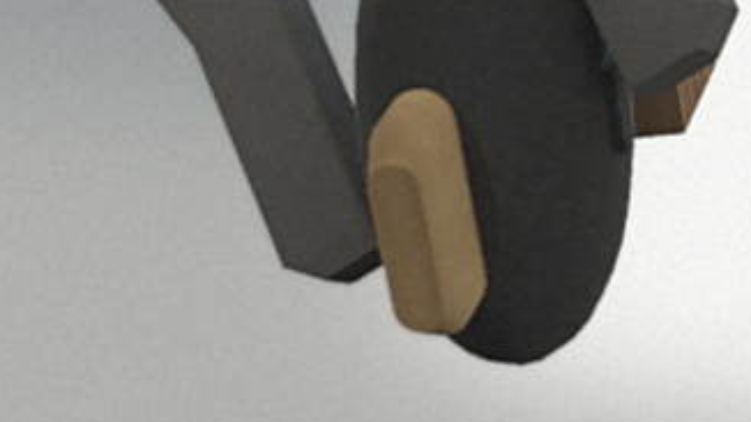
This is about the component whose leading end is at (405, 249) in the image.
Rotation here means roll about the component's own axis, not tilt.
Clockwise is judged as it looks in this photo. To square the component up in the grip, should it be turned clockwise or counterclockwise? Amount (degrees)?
Counterclockwise, 26°
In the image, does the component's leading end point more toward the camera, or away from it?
Toward
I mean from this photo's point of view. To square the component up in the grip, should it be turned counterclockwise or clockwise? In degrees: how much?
Counterclockwise, 26°
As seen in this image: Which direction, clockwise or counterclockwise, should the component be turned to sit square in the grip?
Counterclockwise
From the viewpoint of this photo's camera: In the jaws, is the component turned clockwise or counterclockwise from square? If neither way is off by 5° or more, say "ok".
Clockwise
